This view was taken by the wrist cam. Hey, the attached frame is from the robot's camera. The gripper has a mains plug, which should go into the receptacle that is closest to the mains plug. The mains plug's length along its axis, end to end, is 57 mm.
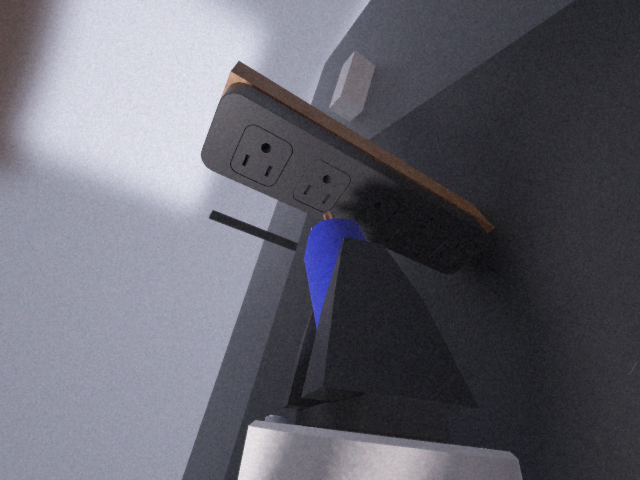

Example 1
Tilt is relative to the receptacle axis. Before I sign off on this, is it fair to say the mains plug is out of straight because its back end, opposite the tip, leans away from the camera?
Yes
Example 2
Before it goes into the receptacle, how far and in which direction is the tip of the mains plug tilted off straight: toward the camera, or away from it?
2° toward the camera
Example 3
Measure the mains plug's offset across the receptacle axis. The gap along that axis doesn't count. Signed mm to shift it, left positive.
-1.3 mm
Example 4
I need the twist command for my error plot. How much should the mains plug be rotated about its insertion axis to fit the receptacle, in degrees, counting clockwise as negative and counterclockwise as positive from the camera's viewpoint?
-21°
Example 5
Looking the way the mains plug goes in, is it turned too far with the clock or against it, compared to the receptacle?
Against it
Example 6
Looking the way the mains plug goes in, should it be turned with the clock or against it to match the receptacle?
With it
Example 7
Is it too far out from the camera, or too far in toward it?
Too far out from the camera, 4.1 mm.
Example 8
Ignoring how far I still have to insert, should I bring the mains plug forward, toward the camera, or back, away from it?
I should bring it forward.
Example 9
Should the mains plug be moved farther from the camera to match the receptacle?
No
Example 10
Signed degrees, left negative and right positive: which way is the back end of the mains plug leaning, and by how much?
+4°
